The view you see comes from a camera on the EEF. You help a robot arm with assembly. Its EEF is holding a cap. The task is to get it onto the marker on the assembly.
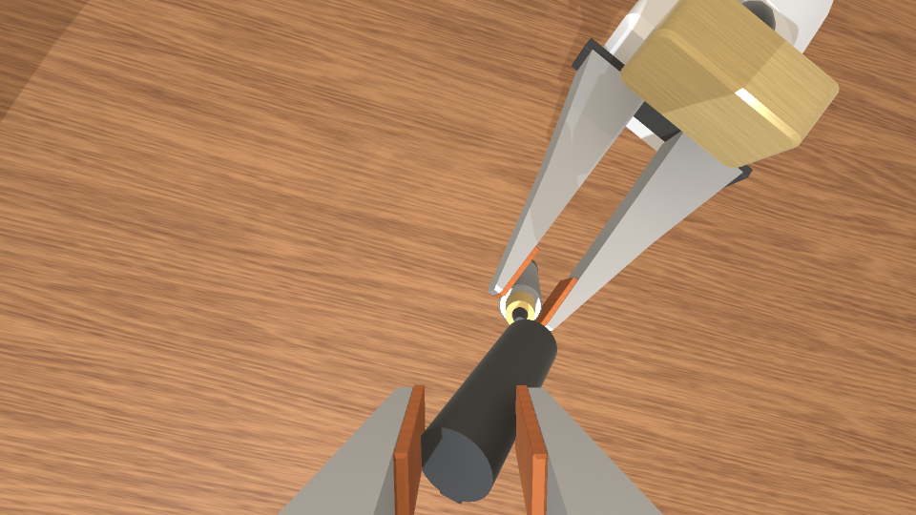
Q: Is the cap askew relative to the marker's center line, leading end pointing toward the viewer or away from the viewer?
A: toward

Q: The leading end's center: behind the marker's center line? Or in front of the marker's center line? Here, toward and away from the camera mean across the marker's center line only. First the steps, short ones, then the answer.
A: Leading end at x=529, y=344, marker at x=519, y=321
Gap along the axis ≈ 30.3 mm
Pushed straight on, it lands at x=528, y=311
Its miss has a component of 10.7 px toward the viewer
Scale that way ≈ 2.69 px/mm
Offset = 10.7 / 2.69 = 4.0 mm
So: in front

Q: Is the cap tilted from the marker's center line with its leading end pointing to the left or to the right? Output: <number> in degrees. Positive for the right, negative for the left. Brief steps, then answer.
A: Leading end at x=529, y=344
30 mm back along its center line: x=490, y=406
If it were straight, that would be at x=531, y=399
The difference has a component of 41.0 px to the left
At about 4.64 px/mm, that's 41.0 / 4.64 = 8.8 mm
Its tail end leans asin(8.8 / 30) = 17° that way, so its leading end points to the right
So: 17
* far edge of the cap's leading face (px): x=530, y=369
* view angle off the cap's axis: 32 degrees
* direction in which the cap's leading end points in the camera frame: [0.43, -0.28, 0.86]
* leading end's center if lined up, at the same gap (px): x=518, y=357
